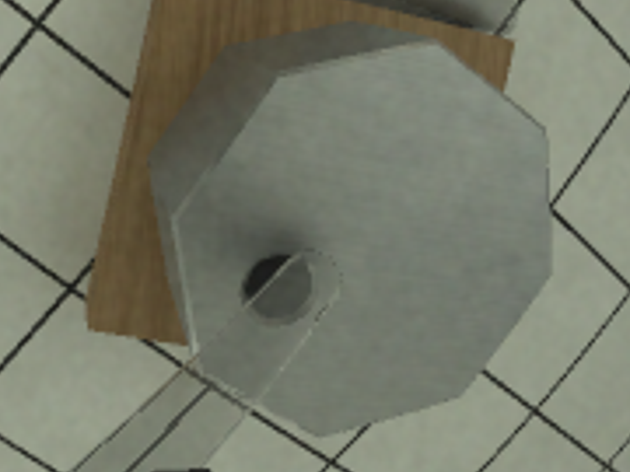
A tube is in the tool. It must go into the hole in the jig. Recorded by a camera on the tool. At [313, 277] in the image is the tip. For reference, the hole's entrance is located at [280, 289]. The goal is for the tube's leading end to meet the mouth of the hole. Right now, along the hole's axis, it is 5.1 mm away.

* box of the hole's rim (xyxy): [247, 257, 313, 320]
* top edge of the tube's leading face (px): [315, 251]
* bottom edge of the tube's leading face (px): [312, 302]
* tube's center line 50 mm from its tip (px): [187, 420]
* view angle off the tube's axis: 29°
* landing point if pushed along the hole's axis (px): [306, 267]
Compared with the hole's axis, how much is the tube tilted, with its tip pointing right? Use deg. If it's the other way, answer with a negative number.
34
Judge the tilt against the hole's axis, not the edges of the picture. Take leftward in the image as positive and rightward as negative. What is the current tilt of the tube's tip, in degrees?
-34°
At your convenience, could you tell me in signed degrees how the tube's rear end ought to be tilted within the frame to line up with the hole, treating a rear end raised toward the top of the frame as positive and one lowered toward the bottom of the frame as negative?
+2°
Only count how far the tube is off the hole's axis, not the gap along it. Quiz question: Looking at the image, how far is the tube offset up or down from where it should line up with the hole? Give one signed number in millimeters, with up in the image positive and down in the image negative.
+4 mm
